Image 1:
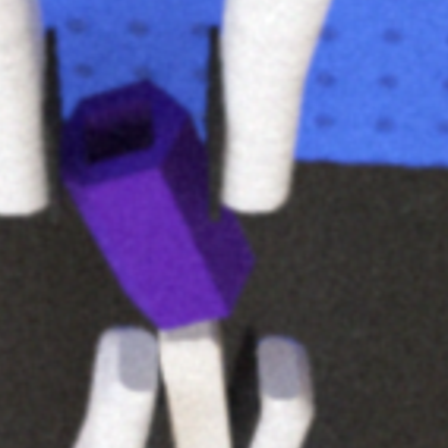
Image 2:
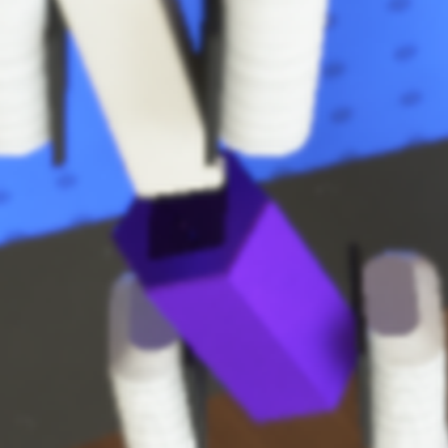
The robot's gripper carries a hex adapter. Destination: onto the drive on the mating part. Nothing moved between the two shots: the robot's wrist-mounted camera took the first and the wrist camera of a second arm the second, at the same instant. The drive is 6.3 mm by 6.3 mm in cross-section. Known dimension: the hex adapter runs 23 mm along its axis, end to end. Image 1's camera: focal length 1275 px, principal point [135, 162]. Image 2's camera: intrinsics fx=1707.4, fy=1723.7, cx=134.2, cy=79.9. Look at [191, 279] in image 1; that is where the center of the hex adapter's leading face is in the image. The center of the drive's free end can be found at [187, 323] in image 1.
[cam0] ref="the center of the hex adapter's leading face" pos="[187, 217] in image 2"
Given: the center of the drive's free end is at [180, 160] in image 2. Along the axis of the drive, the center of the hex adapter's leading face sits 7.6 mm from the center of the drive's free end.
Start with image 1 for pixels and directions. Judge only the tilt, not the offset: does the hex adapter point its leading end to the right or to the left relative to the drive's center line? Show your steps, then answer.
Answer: Leading end at [191, 279]
20 mm back along its center line: [128, 153]
If it were straight, that would be at [173, 146]
The difference has a component of 45.1 px to the left
At about 10.81 px/mm, that's 45.1 / 10.81 = 4.2 mm
Its tail end leans asin(4.2 / 20) = 12° that way, so its leading end points to the right
Answer: right
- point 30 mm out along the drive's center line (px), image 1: [158, 129]
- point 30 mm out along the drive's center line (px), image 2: [251, 355]
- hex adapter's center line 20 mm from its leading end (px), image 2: [281, 335]
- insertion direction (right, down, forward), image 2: [-0.23, -0.60, -0.76]
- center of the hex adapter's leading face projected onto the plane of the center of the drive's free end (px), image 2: [166, 161]
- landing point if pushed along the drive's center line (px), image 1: [197, 322]
